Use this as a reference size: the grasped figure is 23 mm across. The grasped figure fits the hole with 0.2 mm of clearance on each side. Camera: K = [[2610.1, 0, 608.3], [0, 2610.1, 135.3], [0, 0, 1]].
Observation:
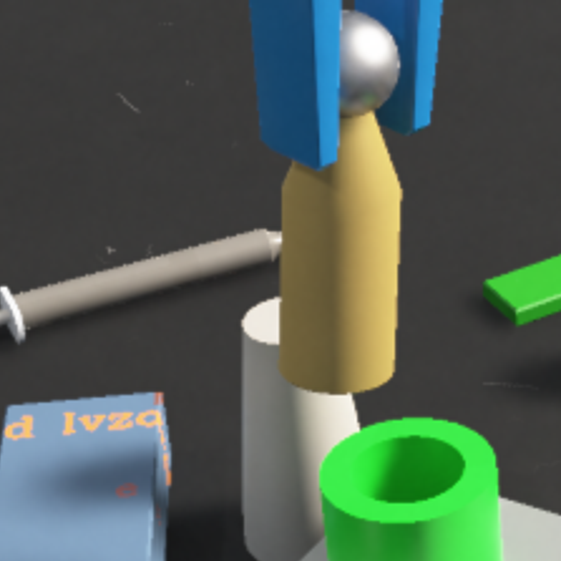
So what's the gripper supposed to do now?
Swing the grasped figure's top 6.8 degrees to the left and 6.4 degrees toward the viewer, pivoting on its bottom. Move the grasped figure 12 mm to the right and 8 mm toward the viewer. Then slide it straight in.
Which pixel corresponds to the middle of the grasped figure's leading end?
(336, 369)
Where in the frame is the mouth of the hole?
(407, 469)
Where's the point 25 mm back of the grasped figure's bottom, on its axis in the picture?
(339, 255)
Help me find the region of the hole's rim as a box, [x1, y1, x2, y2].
[349, 435, 464, 503]
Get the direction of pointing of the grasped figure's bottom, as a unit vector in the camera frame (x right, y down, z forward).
[-0.06, 0.93, 0.36]
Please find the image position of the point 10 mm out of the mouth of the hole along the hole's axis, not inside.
(403, 427)
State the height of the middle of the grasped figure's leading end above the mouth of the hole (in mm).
20 mm
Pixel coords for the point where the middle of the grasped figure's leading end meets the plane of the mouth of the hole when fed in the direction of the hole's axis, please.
(344, 453)
